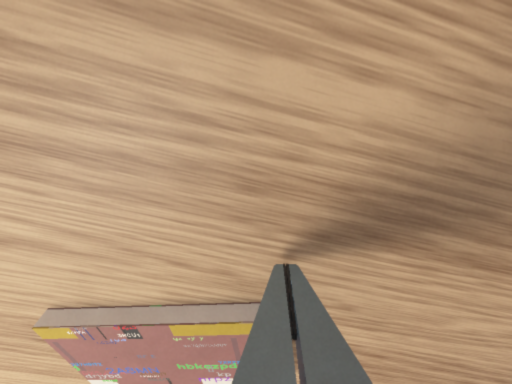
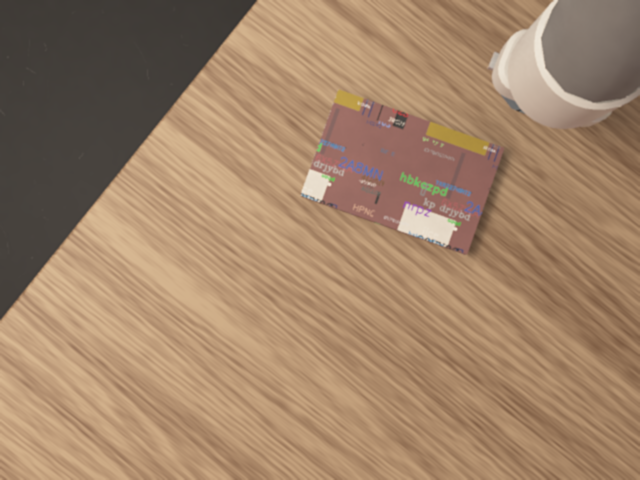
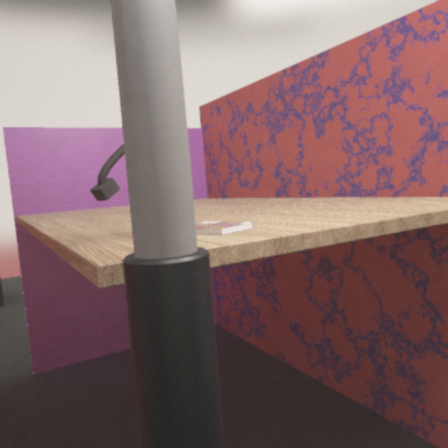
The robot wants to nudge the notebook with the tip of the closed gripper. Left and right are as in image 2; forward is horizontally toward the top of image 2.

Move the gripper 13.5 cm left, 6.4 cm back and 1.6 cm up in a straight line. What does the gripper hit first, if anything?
The notebook
